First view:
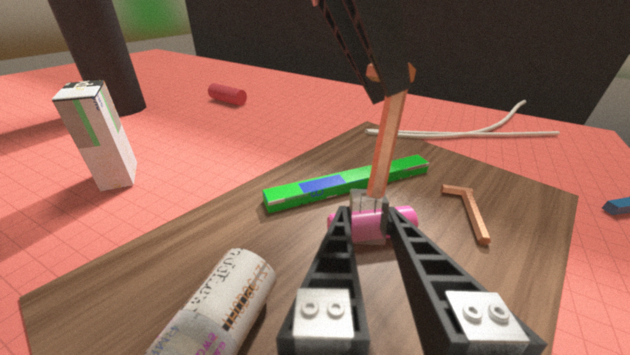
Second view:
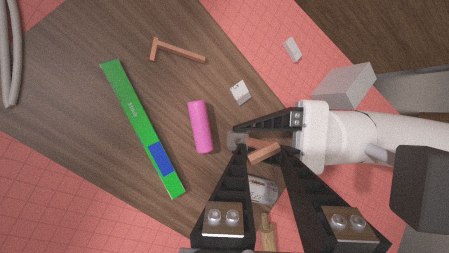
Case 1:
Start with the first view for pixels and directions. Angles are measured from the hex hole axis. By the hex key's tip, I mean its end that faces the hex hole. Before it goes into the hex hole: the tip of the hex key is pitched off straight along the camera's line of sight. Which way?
Away from the lens
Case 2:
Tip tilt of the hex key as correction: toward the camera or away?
As correction, the tip should be tilted 4° toward the camera.
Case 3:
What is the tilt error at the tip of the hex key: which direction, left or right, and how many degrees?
Left, 6°
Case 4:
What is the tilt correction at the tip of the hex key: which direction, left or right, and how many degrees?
Right, 6°
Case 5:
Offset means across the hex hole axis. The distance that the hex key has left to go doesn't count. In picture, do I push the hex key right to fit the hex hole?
No
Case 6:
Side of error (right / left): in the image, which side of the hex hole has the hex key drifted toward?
Right
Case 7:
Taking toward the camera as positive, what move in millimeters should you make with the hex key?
-8 mm
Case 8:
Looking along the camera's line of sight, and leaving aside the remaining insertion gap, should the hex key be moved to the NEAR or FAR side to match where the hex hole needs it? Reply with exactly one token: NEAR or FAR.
FAR
